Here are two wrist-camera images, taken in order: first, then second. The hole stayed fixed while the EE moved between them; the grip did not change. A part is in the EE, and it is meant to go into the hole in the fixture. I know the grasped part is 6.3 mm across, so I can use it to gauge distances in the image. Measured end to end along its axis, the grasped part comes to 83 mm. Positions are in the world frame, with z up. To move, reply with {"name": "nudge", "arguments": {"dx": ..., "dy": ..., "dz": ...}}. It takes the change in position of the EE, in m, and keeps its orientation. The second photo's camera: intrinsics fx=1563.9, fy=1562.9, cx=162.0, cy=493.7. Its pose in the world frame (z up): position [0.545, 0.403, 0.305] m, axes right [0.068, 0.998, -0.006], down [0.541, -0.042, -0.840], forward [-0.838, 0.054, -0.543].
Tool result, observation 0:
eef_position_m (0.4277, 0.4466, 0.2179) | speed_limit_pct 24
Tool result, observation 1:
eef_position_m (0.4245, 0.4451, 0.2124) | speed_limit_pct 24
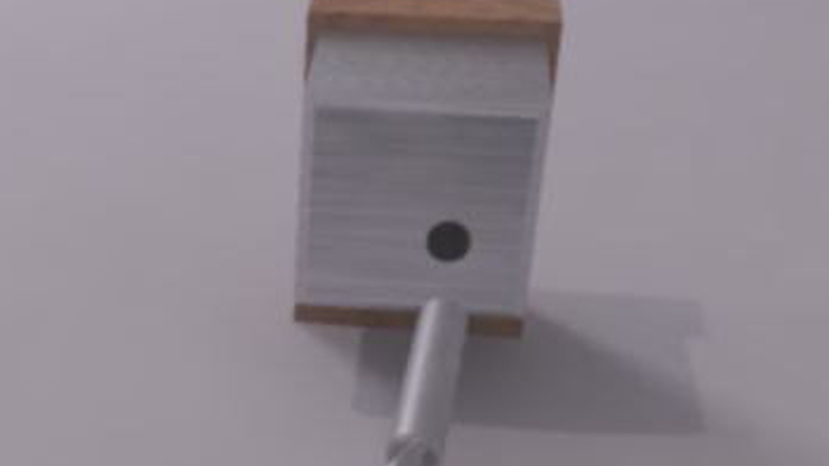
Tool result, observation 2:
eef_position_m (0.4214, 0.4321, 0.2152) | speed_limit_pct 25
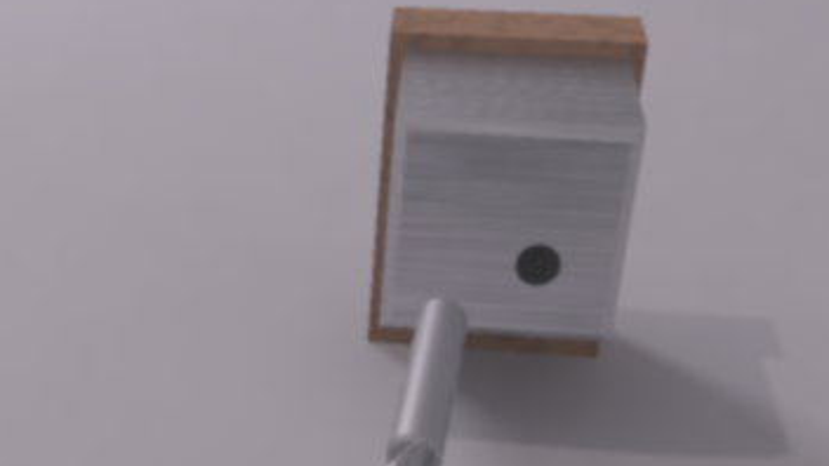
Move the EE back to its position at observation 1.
{"name": "nudge", "arguments": {"dx": 0.0031, "dy": 0.0130, "dz": -0.0028}}

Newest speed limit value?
25%
